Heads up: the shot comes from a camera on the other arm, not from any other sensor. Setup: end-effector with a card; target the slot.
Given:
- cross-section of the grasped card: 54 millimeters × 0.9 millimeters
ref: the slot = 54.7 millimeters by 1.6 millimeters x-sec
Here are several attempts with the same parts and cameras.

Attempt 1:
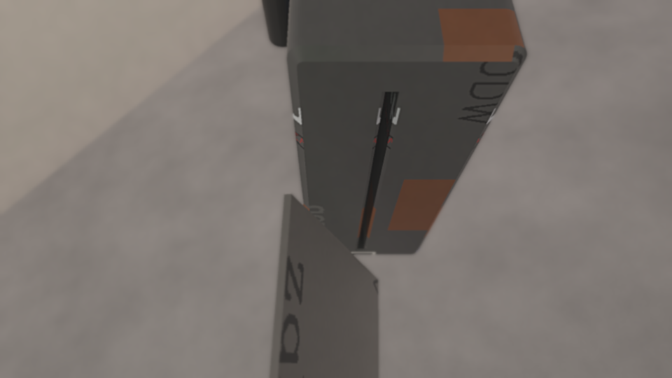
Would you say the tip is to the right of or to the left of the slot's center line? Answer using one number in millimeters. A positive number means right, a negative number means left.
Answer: -4.4

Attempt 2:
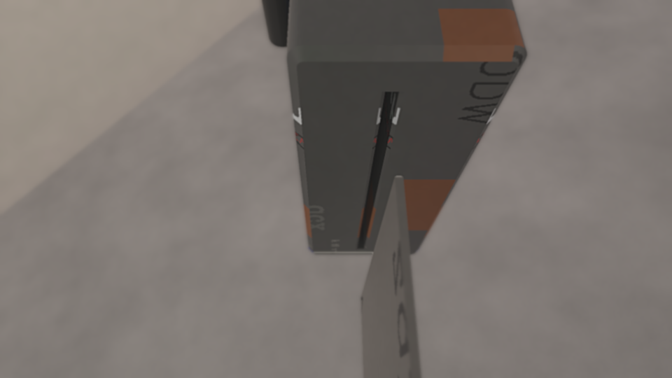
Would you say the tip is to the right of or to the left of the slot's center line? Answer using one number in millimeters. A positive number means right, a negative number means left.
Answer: 0.0
